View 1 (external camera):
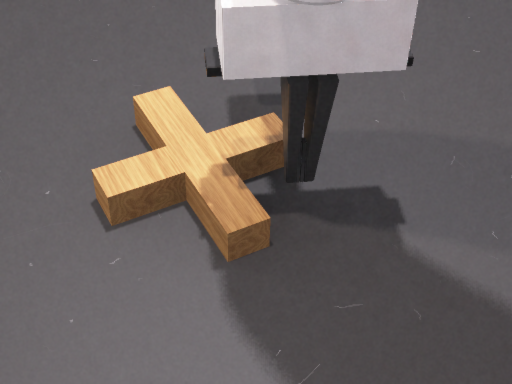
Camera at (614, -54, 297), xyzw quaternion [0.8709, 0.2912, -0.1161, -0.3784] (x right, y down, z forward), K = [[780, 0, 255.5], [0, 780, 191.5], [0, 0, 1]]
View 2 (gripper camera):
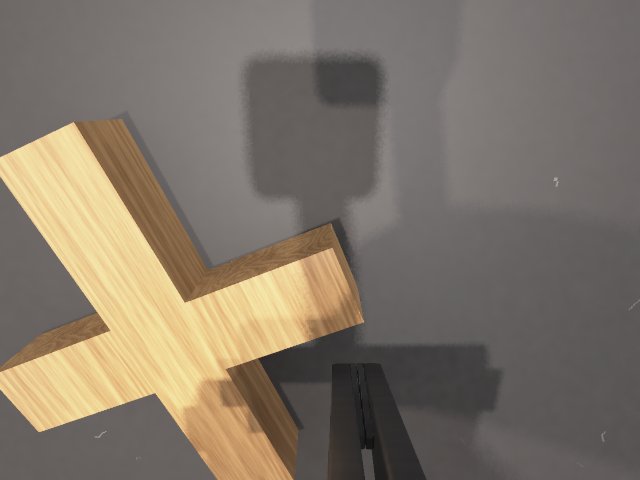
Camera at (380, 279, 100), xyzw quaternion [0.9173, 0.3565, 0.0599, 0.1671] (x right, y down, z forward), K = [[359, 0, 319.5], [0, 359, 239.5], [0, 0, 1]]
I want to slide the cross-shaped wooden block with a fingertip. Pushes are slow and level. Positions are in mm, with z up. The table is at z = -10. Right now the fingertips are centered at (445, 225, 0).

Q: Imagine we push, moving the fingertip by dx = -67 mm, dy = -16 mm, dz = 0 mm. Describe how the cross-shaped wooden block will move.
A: It slides, and turns counterclockwise by about 30° (seen from above).

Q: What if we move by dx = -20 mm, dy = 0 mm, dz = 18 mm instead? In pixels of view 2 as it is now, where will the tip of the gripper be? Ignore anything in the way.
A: (311, 373)
